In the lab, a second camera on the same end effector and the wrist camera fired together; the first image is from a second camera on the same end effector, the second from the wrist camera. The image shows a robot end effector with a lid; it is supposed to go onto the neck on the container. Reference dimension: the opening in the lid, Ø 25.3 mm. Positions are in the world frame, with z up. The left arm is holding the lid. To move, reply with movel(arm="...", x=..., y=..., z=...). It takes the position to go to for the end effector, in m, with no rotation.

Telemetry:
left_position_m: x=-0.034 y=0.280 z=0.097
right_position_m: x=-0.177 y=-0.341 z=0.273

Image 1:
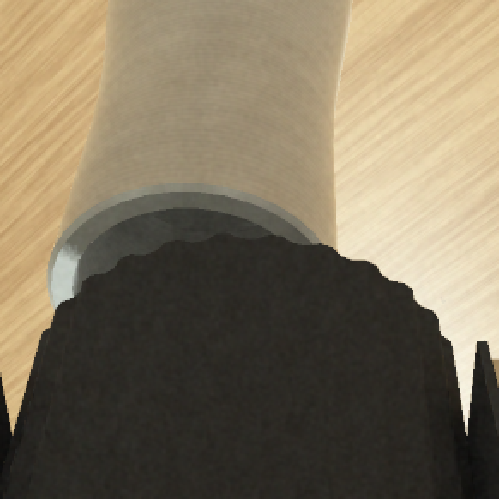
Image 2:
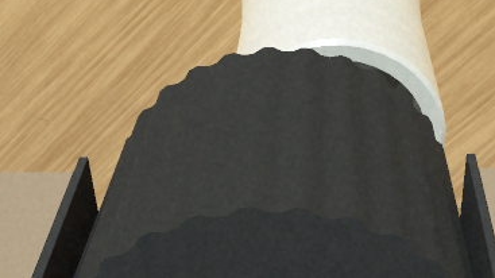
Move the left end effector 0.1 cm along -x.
movel(arm="left", x=-0.035, y=0.280, z=0.097)
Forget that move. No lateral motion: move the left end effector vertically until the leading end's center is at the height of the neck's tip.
movel(arm="left", x=-0.034, y=0.280, z=0.089)
